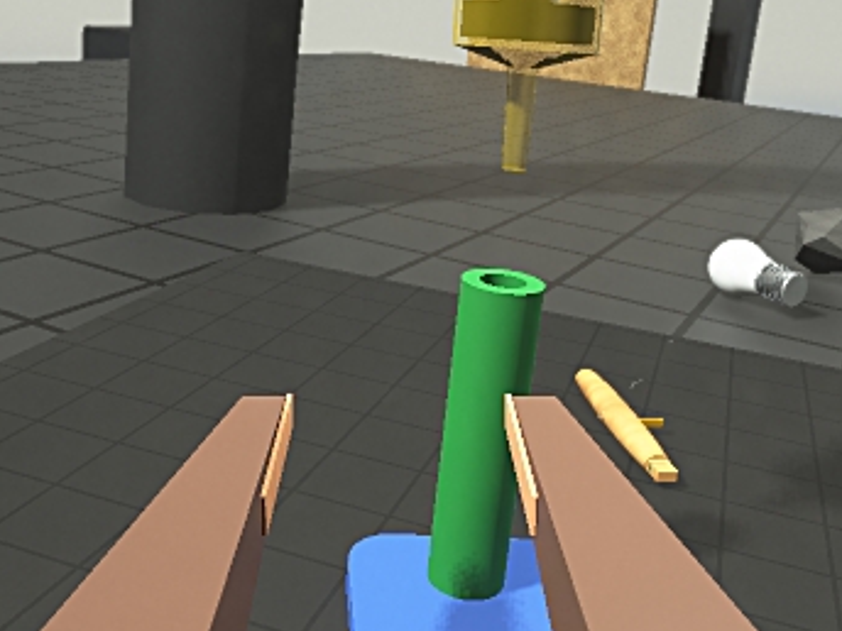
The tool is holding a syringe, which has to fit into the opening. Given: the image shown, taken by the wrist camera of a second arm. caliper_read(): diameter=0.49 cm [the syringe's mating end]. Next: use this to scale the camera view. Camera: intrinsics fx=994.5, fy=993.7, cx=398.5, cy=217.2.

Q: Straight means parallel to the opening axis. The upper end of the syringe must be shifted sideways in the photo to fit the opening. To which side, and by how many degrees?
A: Right, 2°
